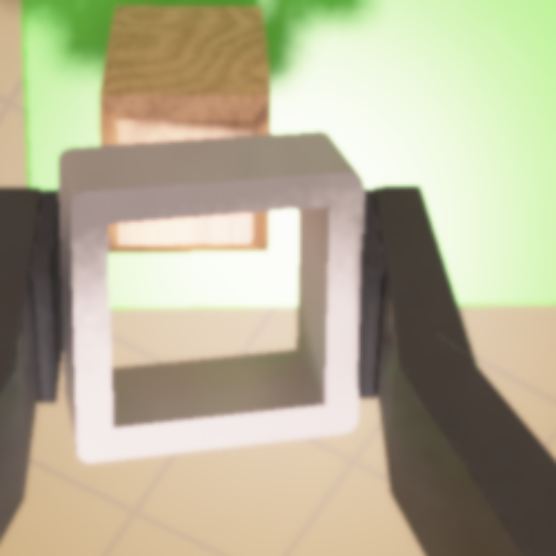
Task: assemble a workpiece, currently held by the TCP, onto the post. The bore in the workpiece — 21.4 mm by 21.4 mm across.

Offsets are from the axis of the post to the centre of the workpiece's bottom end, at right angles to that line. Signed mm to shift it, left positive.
1.5 mm
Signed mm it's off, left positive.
-1.5 mm
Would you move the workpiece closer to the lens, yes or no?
Yes
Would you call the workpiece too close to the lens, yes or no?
No
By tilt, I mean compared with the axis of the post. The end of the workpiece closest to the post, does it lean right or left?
It leans left.
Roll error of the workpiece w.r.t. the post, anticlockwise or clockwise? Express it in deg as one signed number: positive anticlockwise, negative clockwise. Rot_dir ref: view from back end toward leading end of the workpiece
0.0
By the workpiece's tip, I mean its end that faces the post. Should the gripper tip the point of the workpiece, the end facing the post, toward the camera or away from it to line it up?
Toward the camera
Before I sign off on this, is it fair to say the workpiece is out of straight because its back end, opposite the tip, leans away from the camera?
No
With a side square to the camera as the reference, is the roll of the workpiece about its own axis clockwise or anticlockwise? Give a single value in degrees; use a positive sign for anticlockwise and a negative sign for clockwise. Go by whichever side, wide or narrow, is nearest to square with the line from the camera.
-21.5
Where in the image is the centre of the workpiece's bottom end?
(197,265)
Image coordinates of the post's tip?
(185,183)
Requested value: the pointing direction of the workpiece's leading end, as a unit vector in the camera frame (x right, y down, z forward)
[-0.25, -0.29, 0.92]
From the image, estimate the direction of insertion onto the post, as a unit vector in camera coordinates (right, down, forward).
[-0.06, -0.32, 0.95]
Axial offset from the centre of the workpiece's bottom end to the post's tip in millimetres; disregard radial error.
5.3 mm
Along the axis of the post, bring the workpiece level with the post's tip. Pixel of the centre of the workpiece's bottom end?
(197,244)
